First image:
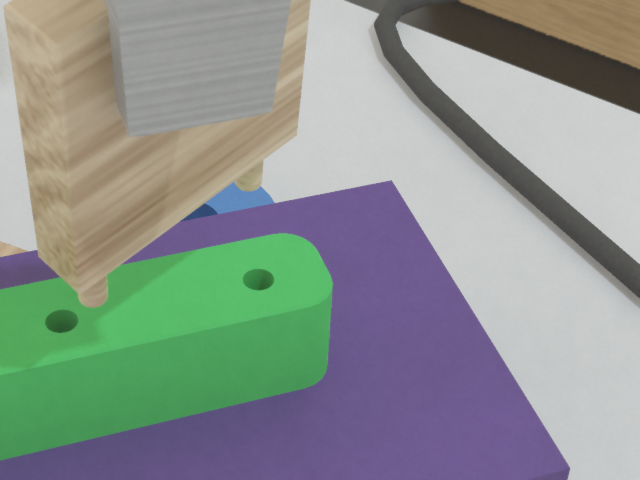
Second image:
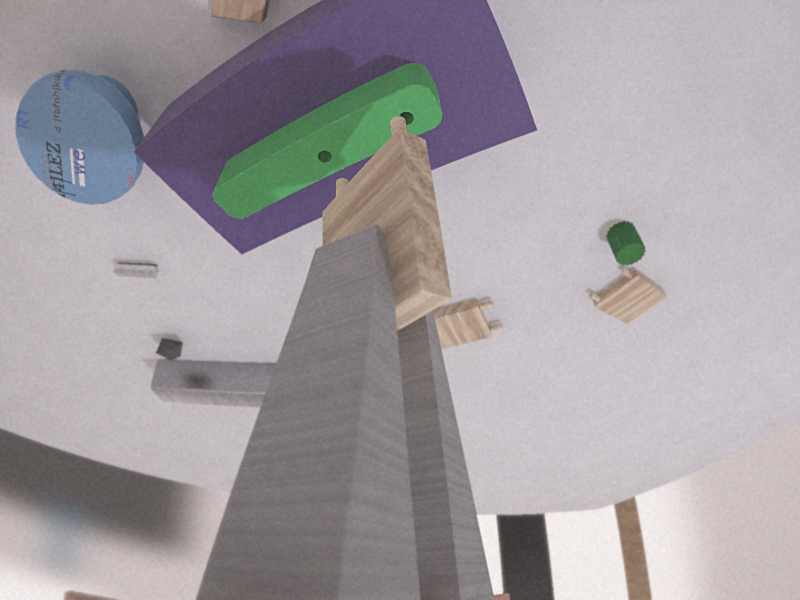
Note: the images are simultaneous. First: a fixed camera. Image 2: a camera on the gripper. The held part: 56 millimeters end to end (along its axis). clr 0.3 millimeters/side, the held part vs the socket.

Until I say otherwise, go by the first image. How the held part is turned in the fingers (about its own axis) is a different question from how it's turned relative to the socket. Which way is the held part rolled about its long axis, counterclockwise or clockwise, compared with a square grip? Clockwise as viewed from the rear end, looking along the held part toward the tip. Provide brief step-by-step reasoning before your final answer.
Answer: Across its tip, its midline runs from [82, 305] to [257, 176]
Square in the fingers, that would run from [56, 264] to [285, 212]
So it's rolled about 27° counterclockwise
Final answer: counterclockwise

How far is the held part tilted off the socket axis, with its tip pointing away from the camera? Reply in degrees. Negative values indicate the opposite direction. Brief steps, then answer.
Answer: If it were straight, the held part would be seen about 49° from end-on
It's seen about 36° from end-on
Its rear end leans 49 - 36 = 13° toward the camera, so its tip points away from the camera
Final answer: 13

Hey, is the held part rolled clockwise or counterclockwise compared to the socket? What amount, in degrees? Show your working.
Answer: Across its tip, its midline runs from [82, 305] to [257, 176]
Matched to the socket, that would run from [56, 264] to [285, 213]
So it's rolled about 27° counterclockwise
Final answer: 27 deg counterclockwise

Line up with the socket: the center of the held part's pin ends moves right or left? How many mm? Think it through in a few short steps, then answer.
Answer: Tip at [173, 238], socket at [162, 299]
Gap along the axis ≈ 11.1 mm
Pushed straight in, it lands at [175, 294]
Its miss has a component of 13.6 px right
Scale that way ≈ 6.78 px/mm
Offset = 13.6 / 6.78 = 2.0 mm
Final answer: 2.0 mm left

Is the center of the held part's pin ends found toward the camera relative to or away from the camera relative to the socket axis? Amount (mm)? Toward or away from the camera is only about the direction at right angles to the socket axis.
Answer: 1.1 mm away

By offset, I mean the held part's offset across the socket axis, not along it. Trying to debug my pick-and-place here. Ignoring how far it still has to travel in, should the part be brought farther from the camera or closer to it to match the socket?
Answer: Closer
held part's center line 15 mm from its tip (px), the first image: [172, 172]
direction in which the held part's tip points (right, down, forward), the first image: [-0.08, 0.59, 0.80]
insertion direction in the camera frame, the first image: [-0.04, 0.75, 0.66]
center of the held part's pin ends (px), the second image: [367, 152]
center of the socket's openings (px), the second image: [364, 137]
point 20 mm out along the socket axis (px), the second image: [361, 174]
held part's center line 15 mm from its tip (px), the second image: [370, 190]
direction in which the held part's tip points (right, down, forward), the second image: [-0.09, -0.89, 0.44]
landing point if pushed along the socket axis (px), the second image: [369, 133]

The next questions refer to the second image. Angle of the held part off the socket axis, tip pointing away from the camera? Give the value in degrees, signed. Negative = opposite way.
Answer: -11
